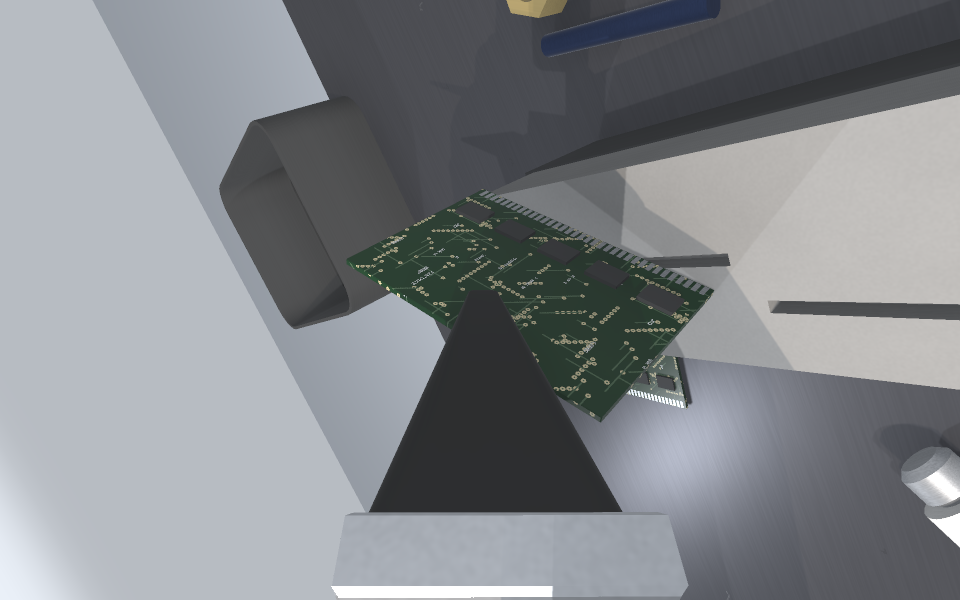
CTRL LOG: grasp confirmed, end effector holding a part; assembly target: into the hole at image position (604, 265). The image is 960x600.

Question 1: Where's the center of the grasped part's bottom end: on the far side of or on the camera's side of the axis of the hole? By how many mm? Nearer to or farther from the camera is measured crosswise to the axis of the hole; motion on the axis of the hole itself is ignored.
4.2 mm to the camera's side
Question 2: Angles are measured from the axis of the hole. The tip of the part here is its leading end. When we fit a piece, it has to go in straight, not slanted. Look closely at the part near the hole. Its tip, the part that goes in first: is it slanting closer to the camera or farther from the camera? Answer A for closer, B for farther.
B
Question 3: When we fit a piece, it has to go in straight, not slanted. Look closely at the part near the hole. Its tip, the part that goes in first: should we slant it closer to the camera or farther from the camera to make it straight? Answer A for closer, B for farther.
A
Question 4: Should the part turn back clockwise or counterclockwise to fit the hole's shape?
counterclockwise
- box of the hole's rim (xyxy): [517, 253, 730, 272]
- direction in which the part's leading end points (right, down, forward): [0.65, -0.45, 0.61]
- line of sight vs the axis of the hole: 46°
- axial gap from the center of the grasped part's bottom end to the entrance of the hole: 4.2 mm
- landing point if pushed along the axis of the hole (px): (595, 229)
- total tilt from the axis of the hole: 7°
